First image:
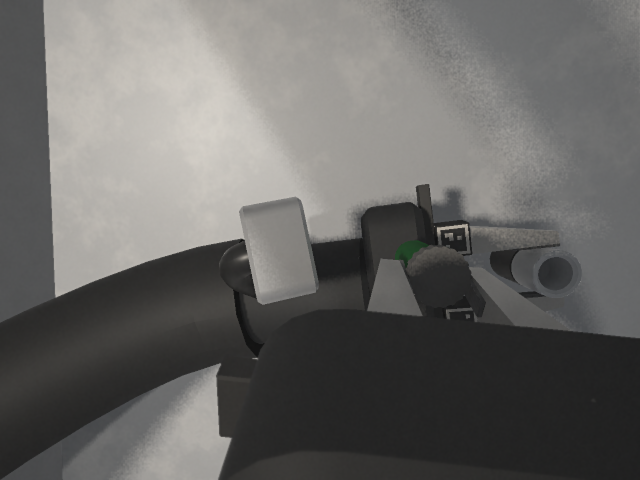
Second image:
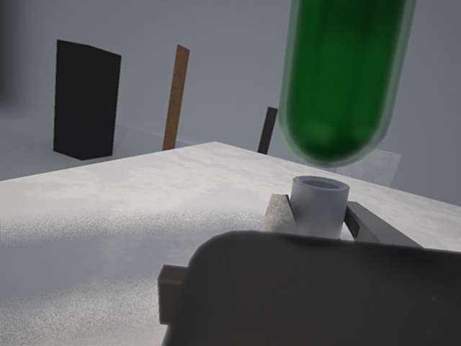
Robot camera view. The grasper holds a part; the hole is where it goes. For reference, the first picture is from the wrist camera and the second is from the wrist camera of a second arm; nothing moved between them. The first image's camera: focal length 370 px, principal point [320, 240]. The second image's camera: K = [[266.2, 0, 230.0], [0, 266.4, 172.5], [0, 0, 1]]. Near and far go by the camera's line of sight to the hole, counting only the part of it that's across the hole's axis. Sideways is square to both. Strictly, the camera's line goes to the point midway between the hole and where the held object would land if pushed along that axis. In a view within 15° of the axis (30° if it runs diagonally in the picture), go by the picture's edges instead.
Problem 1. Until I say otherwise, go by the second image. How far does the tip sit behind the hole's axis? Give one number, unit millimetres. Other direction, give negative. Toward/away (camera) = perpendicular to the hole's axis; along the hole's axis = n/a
-75.5
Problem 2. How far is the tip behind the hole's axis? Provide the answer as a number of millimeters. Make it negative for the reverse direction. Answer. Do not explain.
-75.5
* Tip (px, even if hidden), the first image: [410, 256]
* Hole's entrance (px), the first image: [557, 274]
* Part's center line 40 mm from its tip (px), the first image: [433, 273]
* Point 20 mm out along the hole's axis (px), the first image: [585, 283]
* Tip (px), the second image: [323, 165]
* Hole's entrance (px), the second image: [320, 182]
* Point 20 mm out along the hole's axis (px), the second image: [328, 135]
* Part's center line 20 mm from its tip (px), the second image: [346, 23]
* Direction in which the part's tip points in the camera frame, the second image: [-0.08, 0.97, 0.24]
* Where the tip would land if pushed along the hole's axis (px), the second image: [304, 280]
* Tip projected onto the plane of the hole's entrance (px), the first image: [401, 250]
